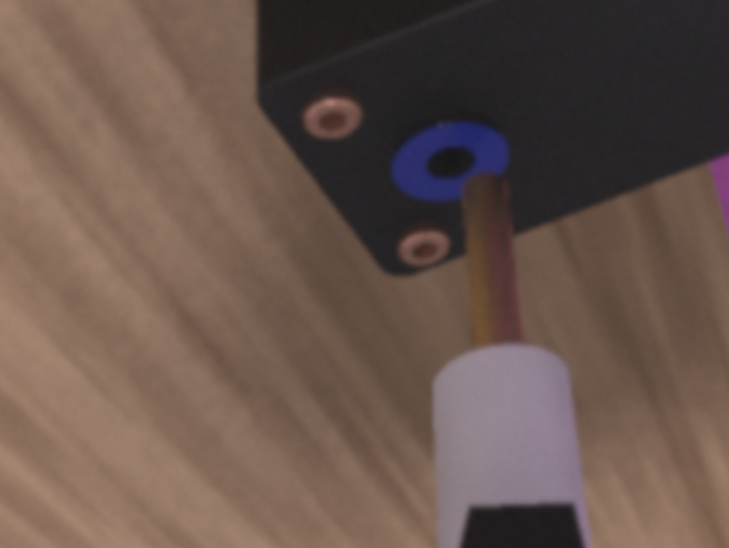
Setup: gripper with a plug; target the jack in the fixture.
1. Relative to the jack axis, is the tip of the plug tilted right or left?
Right
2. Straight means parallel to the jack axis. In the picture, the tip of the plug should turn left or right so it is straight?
left
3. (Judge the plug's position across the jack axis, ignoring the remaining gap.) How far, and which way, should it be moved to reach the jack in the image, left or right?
3 mm left
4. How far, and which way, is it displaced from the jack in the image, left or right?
3 mm right
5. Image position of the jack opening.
(450, 162)
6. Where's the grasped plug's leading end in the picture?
(484, 181)
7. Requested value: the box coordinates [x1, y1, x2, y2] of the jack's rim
[425, 145, 475, 178]
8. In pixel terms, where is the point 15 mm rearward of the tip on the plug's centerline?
(497, 345)
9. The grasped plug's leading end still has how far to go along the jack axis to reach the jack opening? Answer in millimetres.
3 mm
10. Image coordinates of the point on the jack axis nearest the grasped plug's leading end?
(454, 187)
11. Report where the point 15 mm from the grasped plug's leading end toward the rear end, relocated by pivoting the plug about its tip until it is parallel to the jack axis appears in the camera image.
(513, 343)
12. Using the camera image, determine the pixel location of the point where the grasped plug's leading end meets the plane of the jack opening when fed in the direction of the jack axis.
(479, 156)
